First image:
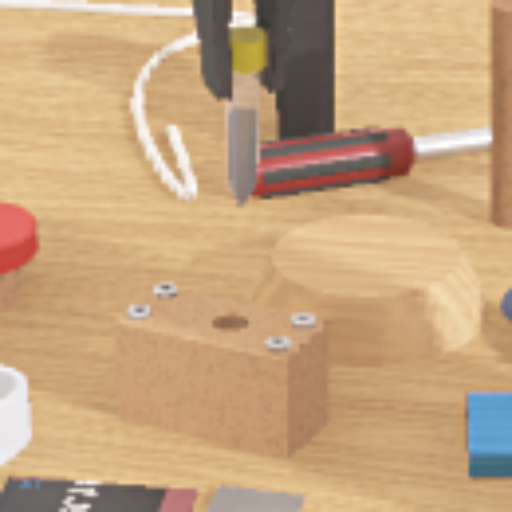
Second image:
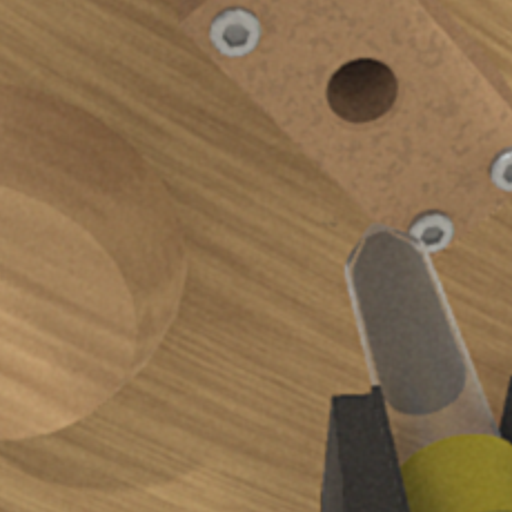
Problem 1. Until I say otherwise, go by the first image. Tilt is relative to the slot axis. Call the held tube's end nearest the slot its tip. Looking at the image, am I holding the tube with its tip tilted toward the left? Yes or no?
Yes
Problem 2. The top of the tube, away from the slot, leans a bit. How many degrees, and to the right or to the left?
2° to the right
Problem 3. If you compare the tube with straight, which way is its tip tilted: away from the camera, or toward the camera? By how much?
Away from the camera, 5 degrees
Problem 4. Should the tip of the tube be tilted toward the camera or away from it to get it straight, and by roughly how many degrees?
Toward the camera, 5°
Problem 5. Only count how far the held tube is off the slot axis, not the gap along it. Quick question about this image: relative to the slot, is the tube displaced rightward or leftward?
It's displaced rightward.
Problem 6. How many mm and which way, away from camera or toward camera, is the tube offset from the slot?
1.5 mm away from the camera.
